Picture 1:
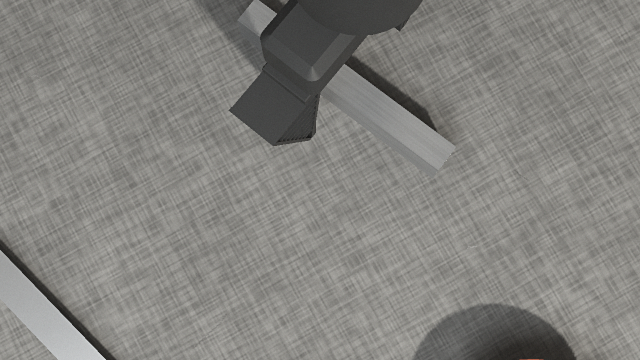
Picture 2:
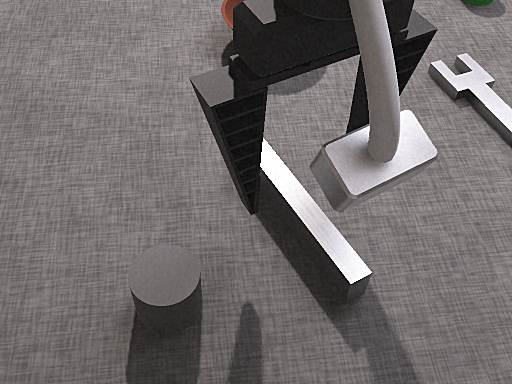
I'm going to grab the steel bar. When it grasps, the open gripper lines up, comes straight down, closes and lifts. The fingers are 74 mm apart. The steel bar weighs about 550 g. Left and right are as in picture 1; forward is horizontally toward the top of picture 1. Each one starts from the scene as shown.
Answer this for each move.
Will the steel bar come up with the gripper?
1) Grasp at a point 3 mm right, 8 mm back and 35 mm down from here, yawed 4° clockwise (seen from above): Yes.
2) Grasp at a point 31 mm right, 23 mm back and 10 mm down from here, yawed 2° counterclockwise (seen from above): No.
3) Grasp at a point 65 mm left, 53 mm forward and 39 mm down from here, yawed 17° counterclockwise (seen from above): No.
